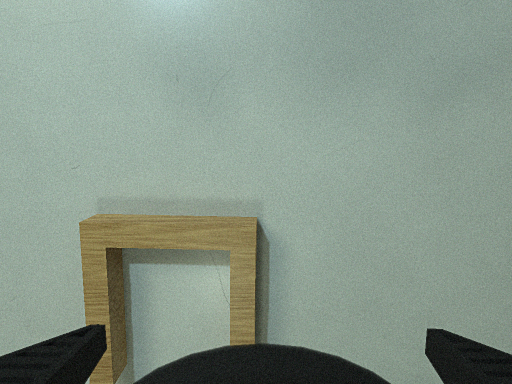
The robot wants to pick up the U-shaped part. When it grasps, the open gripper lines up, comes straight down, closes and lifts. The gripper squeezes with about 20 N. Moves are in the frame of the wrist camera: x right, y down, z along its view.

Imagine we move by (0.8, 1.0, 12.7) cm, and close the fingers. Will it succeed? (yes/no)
yes

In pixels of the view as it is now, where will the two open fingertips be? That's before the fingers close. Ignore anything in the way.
(200, 272) and (345, 274)

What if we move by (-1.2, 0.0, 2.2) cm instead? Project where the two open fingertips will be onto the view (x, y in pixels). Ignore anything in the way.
(99, 311) and (362, 314)

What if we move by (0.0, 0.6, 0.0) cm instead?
(106, 355) and (425, 360)
